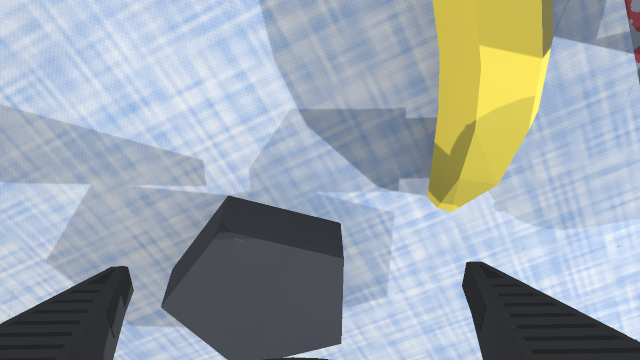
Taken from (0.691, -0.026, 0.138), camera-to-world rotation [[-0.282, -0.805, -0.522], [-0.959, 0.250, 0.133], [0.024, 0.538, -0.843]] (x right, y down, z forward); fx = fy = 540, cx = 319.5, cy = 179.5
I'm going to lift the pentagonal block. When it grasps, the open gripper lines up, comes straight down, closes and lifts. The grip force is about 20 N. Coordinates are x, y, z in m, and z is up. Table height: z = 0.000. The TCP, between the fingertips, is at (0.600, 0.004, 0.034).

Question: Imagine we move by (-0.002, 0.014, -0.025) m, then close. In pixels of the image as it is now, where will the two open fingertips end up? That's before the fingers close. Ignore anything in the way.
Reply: (114, 235) and (399, 231)

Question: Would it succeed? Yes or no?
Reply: Yes

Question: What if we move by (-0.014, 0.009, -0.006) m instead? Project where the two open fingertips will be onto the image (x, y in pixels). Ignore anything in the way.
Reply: (129, 307) and (433, 302)
